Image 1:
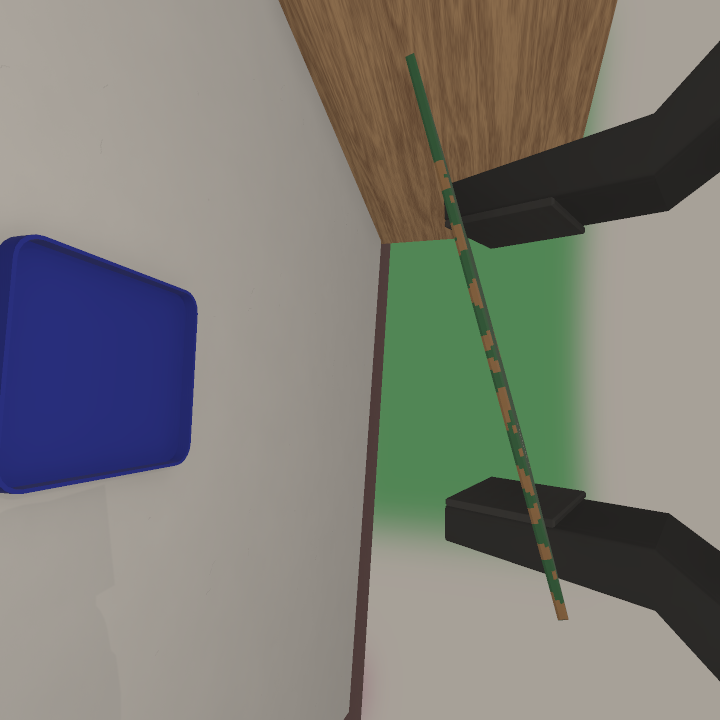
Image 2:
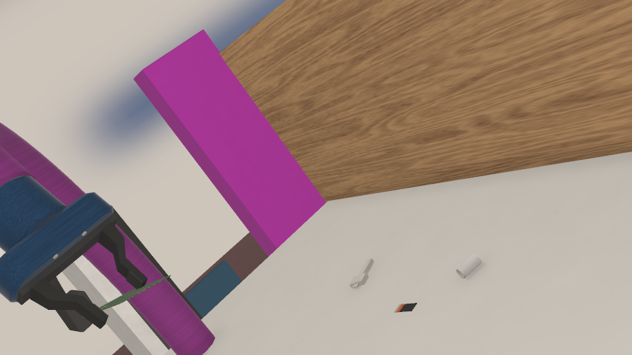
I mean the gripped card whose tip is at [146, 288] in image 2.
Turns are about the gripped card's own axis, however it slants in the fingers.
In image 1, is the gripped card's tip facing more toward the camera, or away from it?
Away

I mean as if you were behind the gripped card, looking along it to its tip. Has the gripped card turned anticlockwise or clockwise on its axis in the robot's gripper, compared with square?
Anticlockwise
